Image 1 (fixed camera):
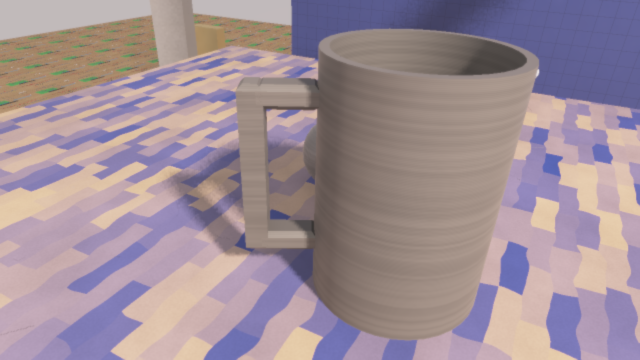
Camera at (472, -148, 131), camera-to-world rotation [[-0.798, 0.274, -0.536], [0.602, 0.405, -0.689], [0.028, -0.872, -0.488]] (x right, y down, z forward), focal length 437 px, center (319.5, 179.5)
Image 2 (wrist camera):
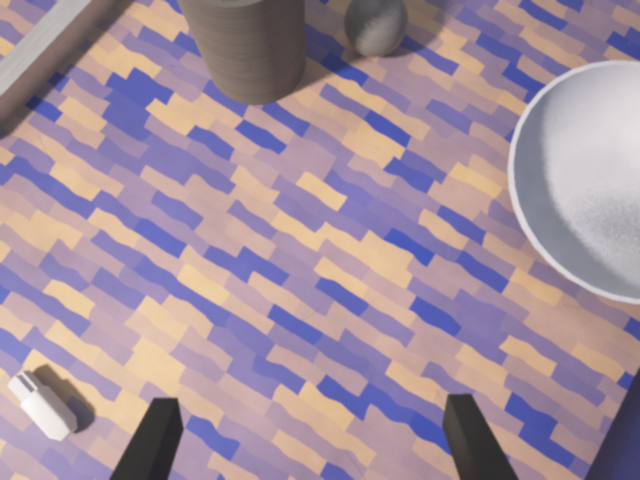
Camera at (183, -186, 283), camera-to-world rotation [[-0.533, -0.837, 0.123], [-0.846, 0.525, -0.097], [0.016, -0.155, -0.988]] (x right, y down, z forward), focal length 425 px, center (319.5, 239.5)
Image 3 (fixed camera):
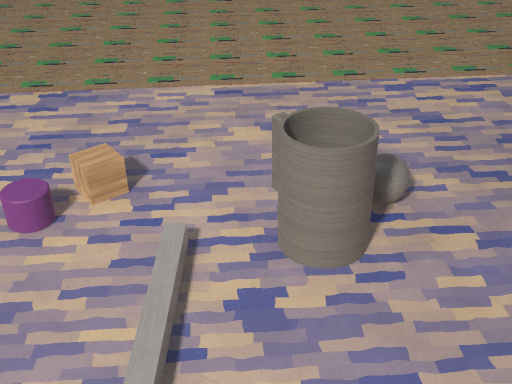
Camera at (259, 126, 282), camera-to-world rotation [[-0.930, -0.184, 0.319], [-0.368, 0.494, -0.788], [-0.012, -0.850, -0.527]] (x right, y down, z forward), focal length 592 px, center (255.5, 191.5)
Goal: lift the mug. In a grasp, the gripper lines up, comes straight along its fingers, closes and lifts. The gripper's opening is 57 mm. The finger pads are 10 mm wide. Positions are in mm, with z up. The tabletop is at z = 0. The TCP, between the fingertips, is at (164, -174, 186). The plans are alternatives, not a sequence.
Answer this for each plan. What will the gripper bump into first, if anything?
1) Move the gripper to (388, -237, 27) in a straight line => The mug
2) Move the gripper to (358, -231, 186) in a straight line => Nothing
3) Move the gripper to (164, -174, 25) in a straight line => Nothing
